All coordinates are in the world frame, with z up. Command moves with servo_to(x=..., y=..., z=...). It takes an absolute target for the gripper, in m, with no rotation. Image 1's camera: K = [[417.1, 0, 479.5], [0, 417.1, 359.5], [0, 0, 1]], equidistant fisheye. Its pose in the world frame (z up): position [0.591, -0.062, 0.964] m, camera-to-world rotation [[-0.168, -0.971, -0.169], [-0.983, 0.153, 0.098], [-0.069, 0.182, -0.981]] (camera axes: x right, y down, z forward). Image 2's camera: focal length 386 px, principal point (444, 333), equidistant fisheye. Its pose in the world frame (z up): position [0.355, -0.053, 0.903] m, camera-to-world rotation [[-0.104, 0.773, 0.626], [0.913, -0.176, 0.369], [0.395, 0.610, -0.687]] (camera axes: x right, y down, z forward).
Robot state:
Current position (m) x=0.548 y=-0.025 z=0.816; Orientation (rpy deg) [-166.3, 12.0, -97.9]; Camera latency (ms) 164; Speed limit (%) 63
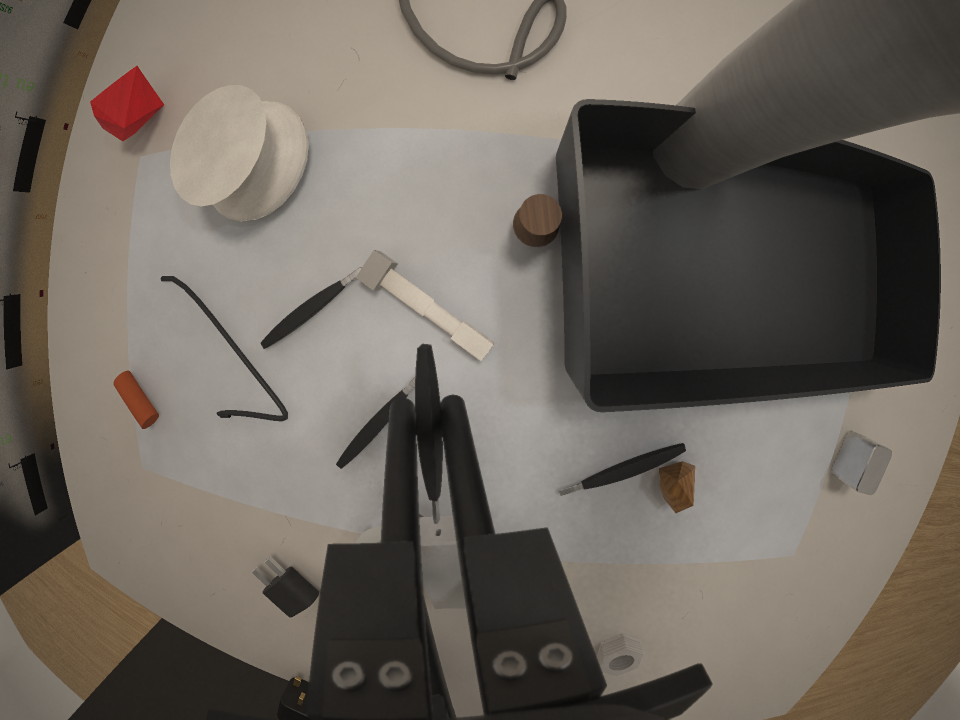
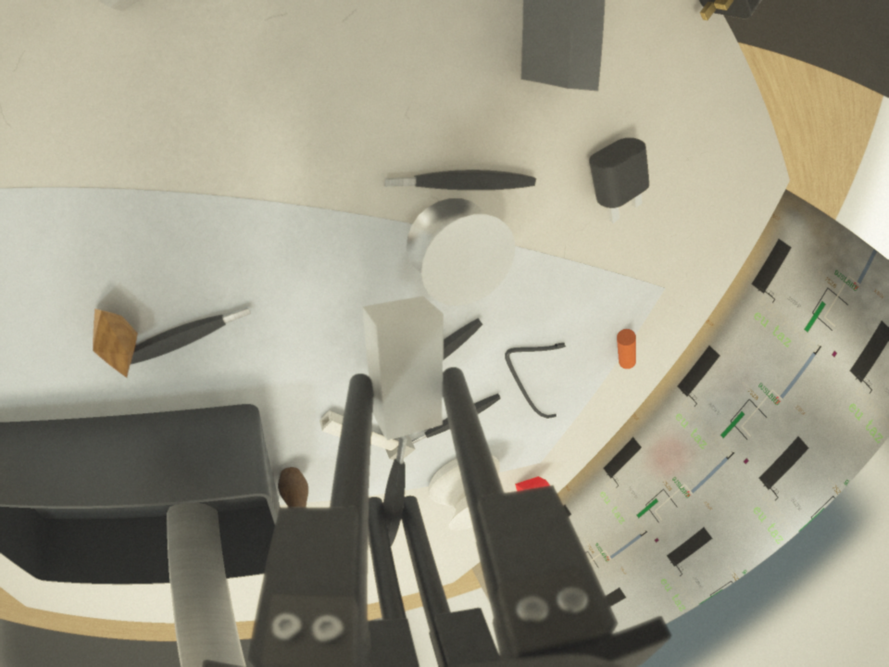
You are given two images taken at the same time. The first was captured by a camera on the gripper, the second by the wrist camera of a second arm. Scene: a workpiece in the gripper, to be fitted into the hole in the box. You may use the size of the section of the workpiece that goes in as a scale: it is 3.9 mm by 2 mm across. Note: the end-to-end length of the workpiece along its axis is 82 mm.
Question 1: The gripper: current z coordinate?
0.816 m

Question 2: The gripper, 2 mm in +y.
servo_to(x=0.548, y=-0.023, z=0.816)
